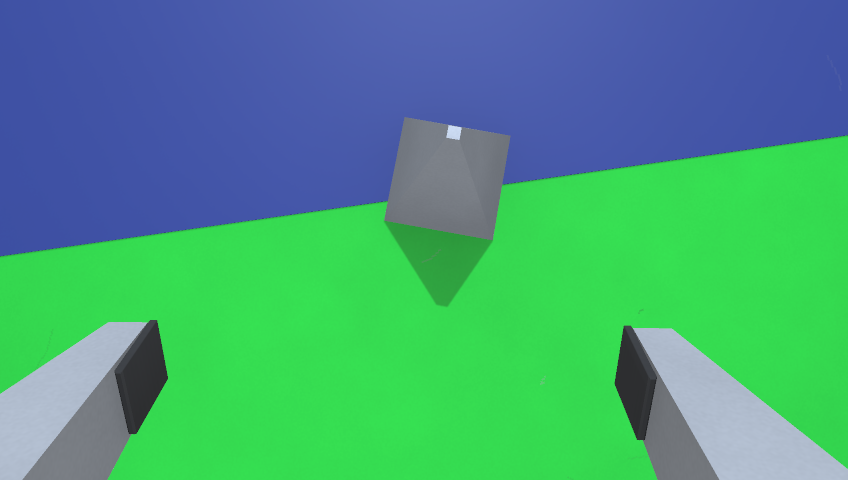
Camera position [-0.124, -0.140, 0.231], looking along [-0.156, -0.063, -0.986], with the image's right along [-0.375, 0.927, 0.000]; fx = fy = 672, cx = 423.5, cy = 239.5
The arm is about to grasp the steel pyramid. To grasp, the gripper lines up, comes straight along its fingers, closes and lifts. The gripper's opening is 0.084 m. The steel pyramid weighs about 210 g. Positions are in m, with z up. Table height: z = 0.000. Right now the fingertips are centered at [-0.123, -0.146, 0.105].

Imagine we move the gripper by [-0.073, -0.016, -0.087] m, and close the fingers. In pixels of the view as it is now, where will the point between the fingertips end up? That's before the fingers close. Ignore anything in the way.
[443, 127]

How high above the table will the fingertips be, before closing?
0.018 m

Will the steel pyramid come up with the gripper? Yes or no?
Yes

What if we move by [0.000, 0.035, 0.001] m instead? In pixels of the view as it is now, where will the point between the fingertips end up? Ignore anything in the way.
[569, 425]

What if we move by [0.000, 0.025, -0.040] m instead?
[493, 391]

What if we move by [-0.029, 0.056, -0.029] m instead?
[672, 325]

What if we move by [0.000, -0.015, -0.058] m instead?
[350, 332]

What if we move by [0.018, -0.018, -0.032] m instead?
[293, 394]

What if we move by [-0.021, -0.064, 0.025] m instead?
[60, 70]

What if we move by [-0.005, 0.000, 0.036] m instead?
[389, 312]

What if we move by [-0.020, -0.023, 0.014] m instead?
[305, 188]
